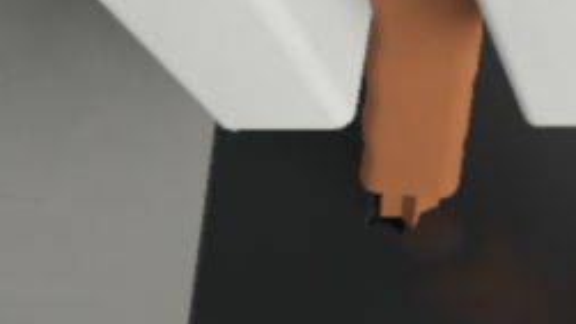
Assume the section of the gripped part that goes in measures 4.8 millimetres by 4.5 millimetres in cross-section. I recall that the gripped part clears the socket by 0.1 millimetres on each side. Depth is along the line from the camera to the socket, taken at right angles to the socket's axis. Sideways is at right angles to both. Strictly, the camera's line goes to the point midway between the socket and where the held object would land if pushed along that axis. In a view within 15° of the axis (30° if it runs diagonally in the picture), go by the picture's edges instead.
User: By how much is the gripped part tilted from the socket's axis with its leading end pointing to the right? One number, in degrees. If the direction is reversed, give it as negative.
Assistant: -11
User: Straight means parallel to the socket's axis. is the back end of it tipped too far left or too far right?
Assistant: right
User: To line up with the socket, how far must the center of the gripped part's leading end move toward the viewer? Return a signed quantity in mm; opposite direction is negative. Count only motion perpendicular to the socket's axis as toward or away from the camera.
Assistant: -0.7
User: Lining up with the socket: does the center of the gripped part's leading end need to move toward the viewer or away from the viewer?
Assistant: away
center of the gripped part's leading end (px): (407, 203)
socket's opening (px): (393, 205)
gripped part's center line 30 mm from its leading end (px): (425, 30)
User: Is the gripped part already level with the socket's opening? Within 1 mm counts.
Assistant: yes
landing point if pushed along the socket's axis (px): (409, 206)
